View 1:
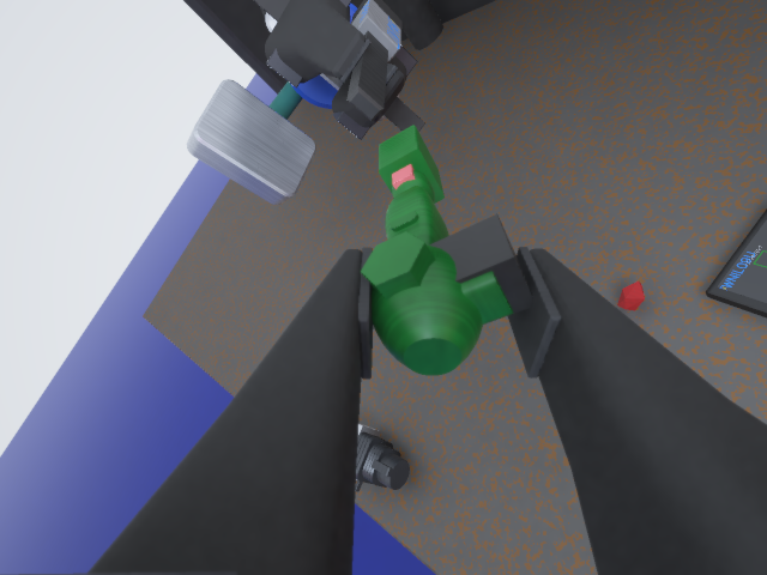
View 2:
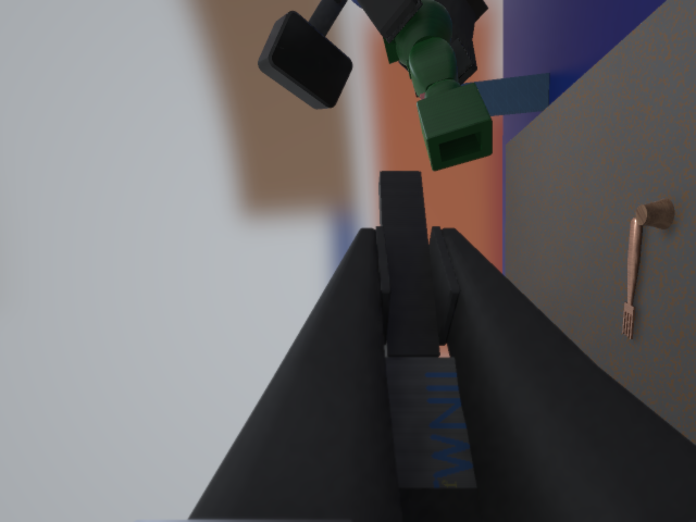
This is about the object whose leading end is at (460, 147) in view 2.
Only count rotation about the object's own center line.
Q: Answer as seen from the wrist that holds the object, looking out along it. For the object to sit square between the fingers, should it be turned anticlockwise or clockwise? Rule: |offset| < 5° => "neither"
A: Clockwise
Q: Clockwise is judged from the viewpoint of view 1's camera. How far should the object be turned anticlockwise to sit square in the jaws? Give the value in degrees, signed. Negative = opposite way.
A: -30.1
